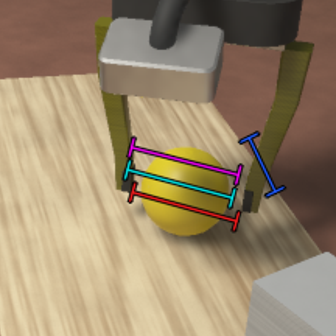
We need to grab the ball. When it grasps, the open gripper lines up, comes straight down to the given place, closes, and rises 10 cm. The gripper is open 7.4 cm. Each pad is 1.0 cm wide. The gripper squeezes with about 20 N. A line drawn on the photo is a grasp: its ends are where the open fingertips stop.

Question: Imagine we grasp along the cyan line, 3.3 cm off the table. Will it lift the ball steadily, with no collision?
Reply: Yes.
